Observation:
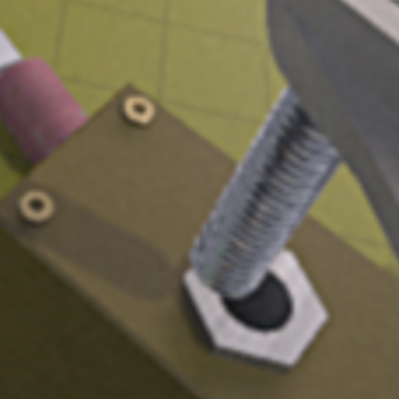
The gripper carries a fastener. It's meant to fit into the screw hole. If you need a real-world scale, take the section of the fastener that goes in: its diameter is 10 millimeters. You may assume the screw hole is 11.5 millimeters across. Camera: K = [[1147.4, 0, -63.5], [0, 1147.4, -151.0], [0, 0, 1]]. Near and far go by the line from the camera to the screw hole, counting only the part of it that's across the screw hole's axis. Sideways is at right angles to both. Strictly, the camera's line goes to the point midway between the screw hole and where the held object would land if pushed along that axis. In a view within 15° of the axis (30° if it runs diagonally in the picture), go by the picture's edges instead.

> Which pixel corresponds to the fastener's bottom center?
[224, 265]

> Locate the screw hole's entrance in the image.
[255, 296]

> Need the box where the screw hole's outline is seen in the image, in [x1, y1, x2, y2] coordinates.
[217, 261, 293, 333]

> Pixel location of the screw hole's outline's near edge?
[241, 326]

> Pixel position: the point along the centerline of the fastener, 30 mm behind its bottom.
[293, 157]

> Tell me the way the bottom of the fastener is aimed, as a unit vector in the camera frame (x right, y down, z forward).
[-0.11, 0.70, 0.70]

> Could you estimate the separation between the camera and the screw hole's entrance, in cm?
18.9 cm

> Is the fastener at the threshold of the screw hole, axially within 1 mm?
No

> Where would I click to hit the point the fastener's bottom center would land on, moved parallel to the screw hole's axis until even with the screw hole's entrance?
[208, 298]

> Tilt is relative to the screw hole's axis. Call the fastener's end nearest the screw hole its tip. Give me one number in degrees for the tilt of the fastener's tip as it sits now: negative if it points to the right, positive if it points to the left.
+3.6°

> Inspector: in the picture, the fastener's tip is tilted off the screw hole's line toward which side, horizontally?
Left

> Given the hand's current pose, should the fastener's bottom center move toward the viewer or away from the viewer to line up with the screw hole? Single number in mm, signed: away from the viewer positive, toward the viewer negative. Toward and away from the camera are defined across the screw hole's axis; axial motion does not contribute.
4.6

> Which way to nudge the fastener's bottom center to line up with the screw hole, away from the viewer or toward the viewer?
Away

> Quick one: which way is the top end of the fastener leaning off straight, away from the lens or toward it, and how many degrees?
Toward the lens, 4.6°

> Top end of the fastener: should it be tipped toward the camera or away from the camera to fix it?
away
